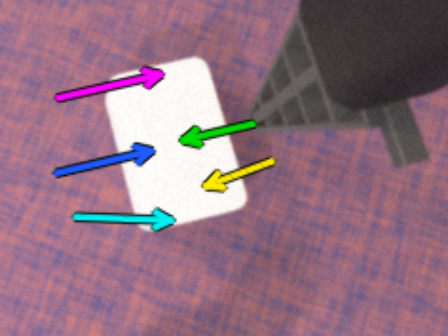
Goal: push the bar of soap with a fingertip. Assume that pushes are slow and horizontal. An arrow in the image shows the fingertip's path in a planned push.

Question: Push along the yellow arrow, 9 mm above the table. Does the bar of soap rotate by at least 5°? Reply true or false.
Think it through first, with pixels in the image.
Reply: The push goes from (272, 161) to (206, 185).
In the image, it goes mostly left.
The center of mass is at (171, 145).
The push's line passes below the center of mass.
Pushing left, below the center of mass, turns it clockwise.
Answer: true
